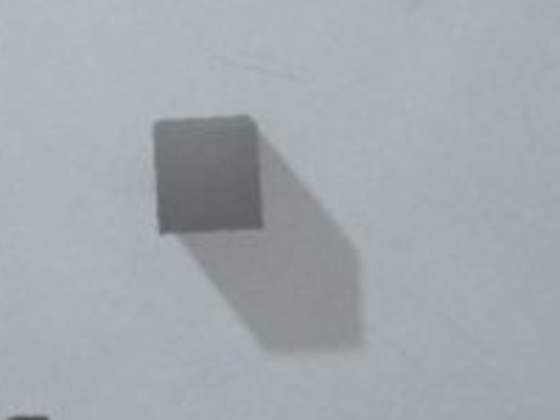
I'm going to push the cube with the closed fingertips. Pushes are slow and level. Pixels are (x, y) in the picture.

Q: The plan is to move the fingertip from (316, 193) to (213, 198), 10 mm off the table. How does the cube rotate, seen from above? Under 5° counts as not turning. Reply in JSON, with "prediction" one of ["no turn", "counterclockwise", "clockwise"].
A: {"prediction": "clockwise"}
